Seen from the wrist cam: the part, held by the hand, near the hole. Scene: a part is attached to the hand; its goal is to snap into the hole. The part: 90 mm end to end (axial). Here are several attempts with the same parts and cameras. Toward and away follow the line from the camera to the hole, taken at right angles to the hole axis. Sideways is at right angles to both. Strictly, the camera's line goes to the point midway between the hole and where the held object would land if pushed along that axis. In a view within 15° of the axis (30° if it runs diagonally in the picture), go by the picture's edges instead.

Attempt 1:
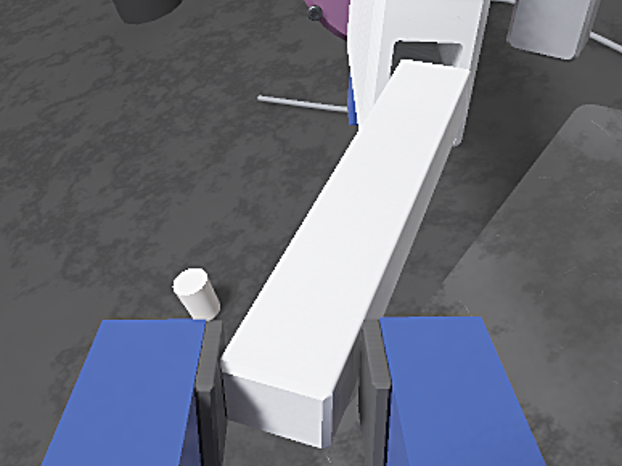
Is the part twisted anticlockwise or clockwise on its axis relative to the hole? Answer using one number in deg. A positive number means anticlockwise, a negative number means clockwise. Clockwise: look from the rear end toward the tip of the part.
+3

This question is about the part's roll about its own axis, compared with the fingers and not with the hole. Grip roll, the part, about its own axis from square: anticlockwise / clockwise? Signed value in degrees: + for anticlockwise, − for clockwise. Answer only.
0

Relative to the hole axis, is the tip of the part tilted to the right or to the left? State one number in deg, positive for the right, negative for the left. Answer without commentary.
+20

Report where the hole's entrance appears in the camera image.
(425, 67)

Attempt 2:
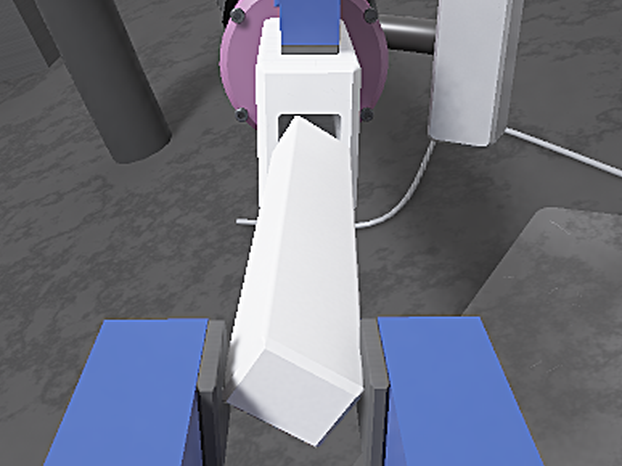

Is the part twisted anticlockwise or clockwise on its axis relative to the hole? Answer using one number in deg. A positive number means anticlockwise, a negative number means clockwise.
-32

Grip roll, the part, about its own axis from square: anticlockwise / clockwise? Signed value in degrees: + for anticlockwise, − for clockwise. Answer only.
-32

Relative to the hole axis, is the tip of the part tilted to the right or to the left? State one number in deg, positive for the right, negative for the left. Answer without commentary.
+3

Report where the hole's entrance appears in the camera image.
(309, 137)

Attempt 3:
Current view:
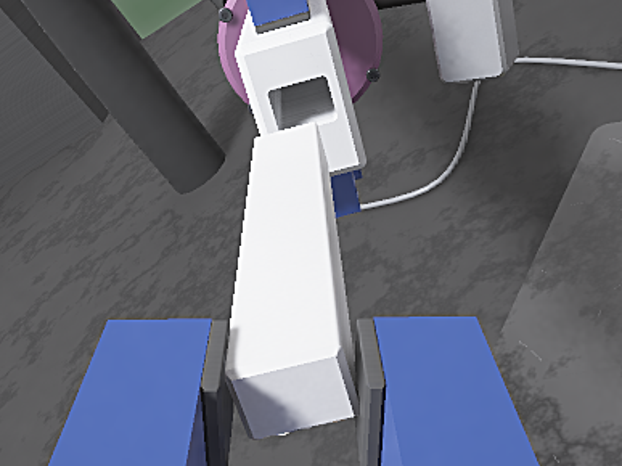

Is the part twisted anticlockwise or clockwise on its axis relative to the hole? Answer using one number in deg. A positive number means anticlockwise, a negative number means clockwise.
0

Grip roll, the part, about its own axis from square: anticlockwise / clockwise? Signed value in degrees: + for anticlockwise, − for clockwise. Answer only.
+15

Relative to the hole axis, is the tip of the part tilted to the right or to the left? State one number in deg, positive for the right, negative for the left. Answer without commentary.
0

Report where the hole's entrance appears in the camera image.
(302, 105)

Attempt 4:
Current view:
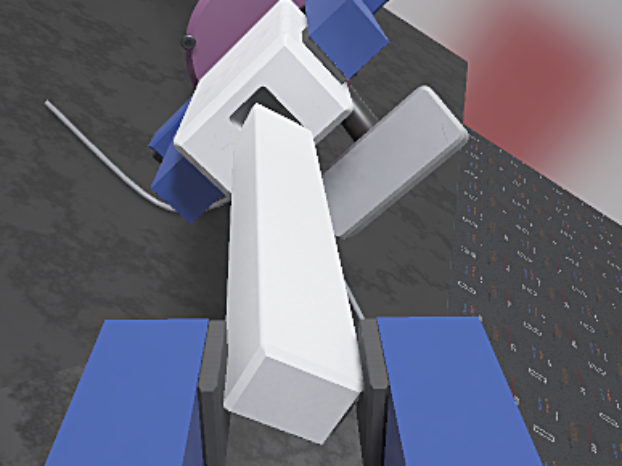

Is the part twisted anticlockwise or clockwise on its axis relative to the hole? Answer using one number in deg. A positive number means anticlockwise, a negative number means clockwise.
+18

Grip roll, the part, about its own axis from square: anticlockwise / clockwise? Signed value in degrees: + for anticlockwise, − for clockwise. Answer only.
-29

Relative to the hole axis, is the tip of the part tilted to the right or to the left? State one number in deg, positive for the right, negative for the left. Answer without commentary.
-3

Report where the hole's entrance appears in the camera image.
(267, 124)

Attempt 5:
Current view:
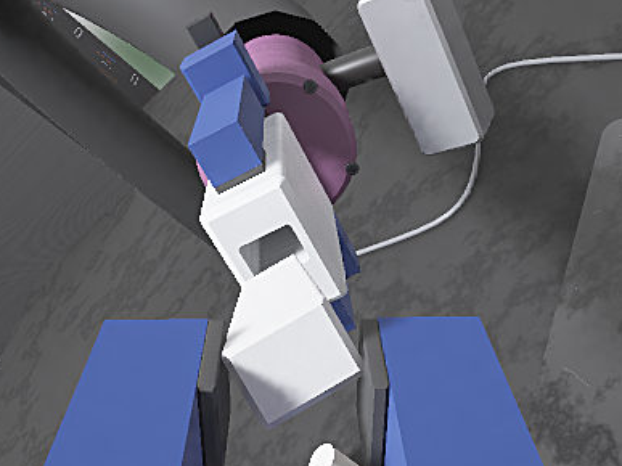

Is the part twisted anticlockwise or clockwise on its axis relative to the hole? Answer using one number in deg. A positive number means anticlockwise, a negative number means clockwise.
+2

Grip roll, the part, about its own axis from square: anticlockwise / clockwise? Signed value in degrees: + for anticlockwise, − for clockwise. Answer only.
+30

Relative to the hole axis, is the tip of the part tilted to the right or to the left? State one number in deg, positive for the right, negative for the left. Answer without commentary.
-1

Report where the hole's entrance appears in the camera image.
(273, 254)

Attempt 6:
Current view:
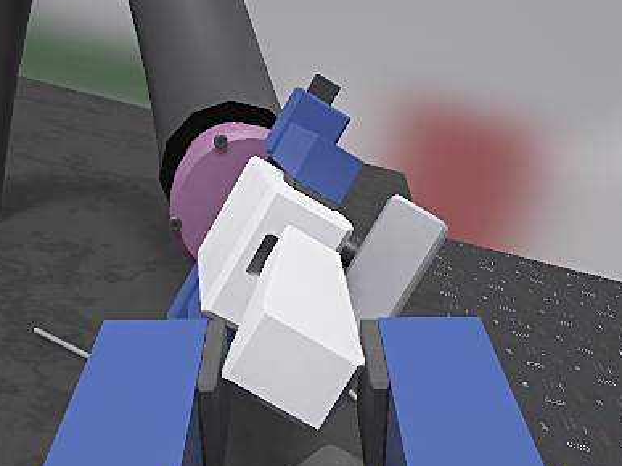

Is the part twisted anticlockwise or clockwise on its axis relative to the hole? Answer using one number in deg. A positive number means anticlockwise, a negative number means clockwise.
0

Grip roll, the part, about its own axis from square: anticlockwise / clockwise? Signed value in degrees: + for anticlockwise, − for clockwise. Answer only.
-31

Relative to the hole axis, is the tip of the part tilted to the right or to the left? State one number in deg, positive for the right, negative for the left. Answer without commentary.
+6

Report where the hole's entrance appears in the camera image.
(282, 266)

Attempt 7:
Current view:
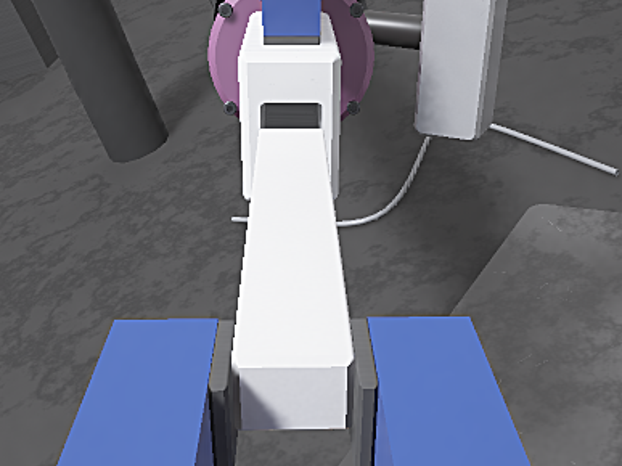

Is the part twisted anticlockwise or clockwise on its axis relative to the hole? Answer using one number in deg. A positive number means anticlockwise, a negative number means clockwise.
0

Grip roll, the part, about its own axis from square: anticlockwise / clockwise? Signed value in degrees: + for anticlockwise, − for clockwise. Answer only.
0

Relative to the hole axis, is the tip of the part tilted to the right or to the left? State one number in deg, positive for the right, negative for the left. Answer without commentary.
0

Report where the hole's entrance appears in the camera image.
(291, 126)

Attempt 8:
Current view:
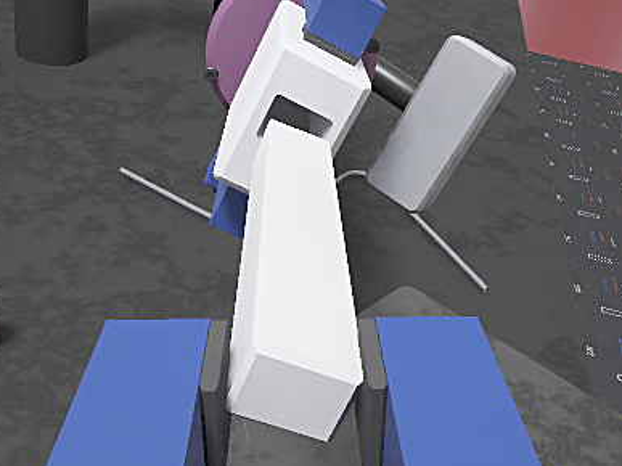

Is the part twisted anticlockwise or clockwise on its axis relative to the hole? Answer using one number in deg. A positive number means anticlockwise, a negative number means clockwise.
+5

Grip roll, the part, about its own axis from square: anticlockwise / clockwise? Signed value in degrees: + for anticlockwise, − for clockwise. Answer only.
-22

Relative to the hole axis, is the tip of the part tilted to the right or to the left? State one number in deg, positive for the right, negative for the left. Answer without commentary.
0

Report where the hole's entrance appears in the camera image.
(294, 129)
